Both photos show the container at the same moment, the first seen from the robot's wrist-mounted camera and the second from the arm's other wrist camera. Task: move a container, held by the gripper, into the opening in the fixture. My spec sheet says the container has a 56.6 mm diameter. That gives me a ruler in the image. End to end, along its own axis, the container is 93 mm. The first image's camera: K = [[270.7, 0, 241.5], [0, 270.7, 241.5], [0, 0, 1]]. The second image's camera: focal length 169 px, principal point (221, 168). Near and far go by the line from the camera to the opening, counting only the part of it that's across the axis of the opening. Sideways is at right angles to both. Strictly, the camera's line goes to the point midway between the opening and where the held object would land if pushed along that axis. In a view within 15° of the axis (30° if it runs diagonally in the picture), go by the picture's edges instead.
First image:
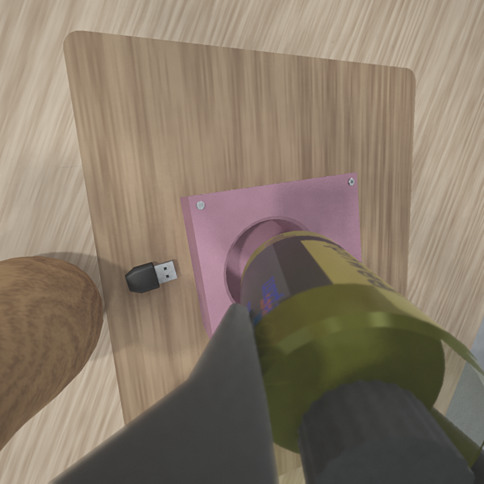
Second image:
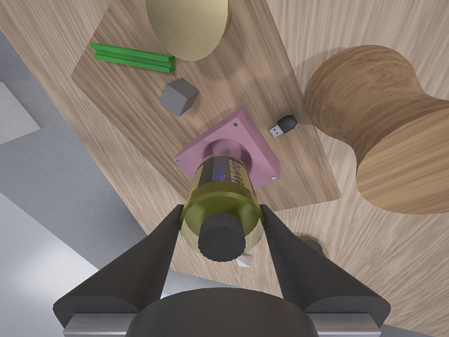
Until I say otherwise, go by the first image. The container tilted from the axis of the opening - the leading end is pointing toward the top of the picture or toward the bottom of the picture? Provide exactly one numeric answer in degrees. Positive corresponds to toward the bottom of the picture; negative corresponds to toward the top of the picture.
-15

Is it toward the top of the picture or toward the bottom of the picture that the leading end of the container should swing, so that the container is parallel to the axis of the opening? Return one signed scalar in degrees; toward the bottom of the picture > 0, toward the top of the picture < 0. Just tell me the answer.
+15

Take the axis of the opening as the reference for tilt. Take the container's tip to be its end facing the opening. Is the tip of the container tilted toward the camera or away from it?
away

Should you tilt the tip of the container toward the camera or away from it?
toward

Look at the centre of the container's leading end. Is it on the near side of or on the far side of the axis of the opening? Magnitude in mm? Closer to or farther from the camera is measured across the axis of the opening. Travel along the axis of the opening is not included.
1.9 mm to the near side

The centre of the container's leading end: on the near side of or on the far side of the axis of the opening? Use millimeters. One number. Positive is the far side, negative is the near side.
-1.9
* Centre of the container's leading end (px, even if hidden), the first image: (296, 284)
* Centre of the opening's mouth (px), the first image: (275, 270)
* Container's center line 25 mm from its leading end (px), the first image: (307, 308)
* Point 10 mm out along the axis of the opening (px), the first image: (283, 274)
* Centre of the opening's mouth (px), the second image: (226, 162)
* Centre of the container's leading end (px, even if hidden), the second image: (221, 176)
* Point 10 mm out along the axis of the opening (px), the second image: (224, 167)
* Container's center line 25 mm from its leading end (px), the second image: (221, 188)
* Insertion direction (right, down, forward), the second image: [0.26, -0.60, 0.76]
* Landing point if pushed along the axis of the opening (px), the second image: (227, 161)
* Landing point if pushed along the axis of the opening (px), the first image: (272, 271)
